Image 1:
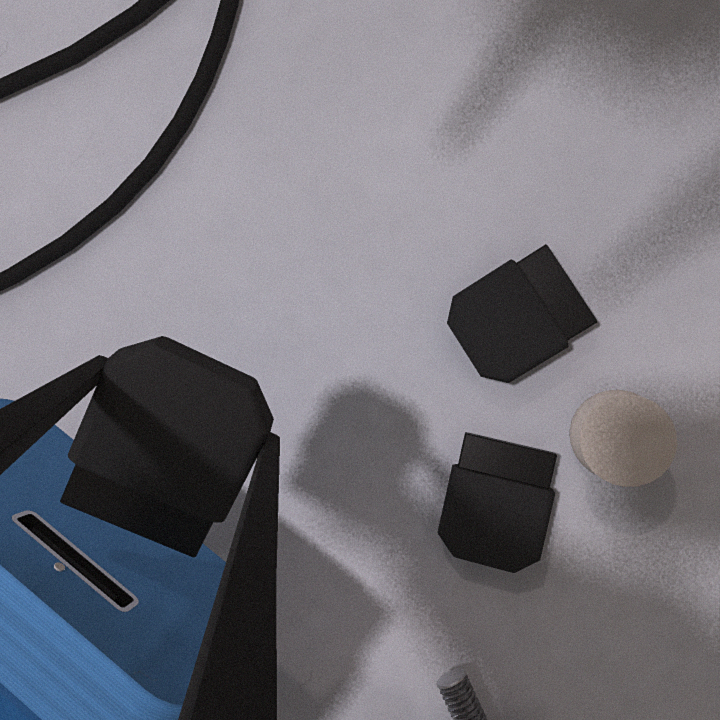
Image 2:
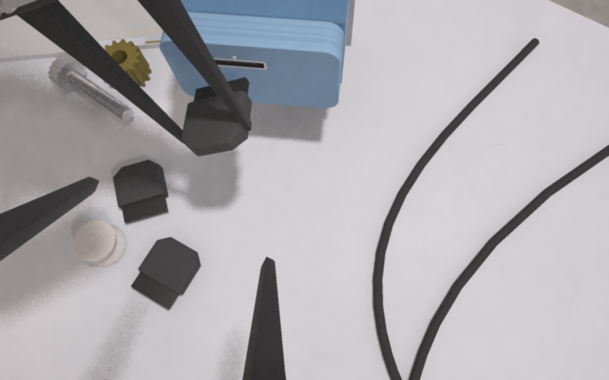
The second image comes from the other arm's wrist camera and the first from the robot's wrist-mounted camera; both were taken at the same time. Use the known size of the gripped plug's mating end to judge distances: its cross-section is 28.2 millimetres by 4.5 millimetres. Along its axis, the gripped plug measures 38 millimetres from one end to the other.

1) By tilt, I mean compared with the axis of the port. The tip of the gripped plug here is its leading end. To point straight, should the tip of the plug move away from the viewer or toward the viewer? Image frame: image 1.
toward
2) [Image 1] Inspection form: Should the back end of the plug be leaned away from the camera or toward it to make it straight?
The back end should be leaned 7.9° away from the camera.
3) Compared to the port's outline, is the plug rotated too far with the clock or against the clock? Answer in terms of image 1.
against
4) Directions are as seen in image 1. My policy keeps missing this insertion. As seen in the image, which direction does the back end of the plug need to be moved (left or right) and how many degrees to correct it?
Right, 7.8 degrees
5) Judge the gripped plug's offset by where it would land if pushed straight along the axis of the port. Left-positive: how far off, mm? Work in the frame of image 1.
-5.4 mm
